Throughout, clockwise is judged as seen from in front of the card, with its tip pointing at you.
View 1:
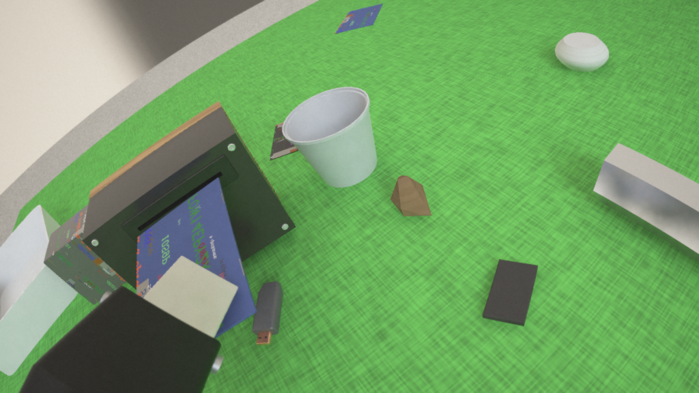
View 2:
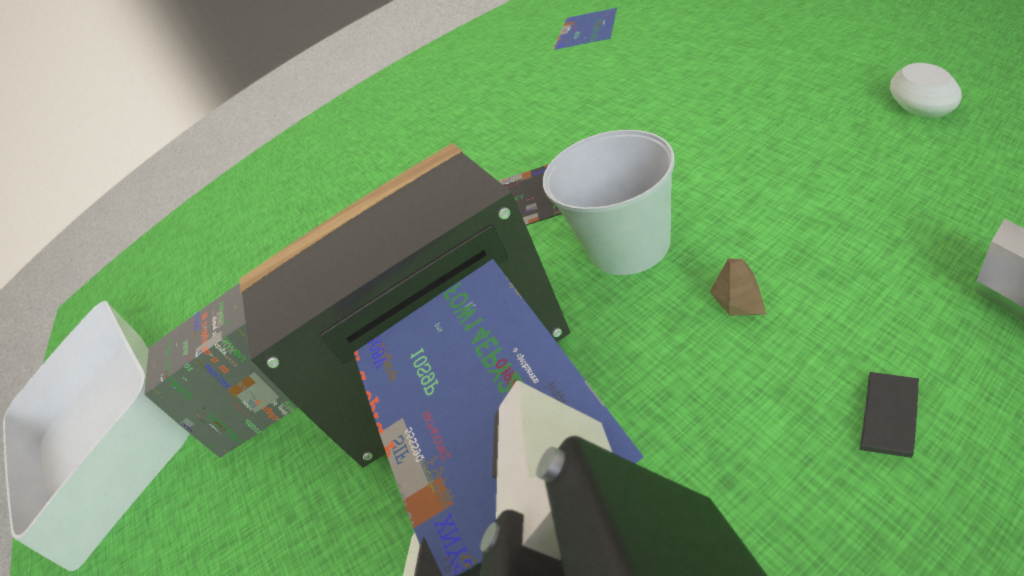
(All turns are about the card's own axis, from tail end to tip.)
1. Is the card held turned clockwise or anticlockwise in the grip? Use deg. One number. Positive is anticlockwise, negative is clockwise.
30
